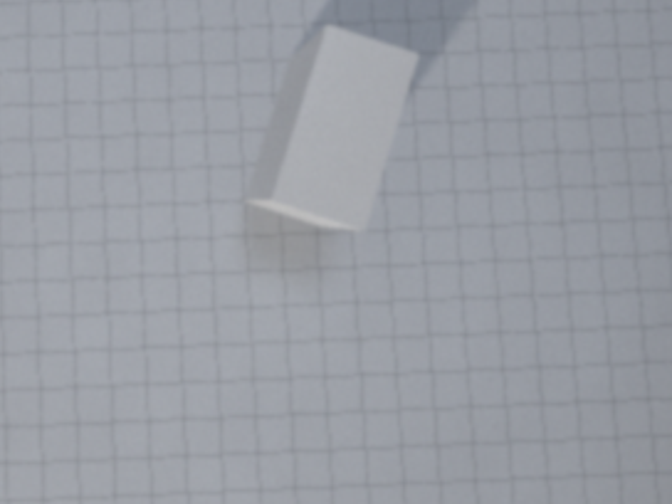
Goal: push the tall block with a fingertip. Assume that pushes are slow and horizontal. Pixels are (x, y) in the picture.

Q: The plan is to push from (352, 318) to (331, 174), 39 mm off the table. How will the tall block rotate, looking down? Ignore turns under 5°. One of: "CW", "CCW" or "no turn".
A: no turn

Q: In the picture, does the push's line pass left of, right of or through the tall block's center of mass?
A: Through it

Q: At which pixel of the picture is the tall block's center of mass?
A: (322, 134)
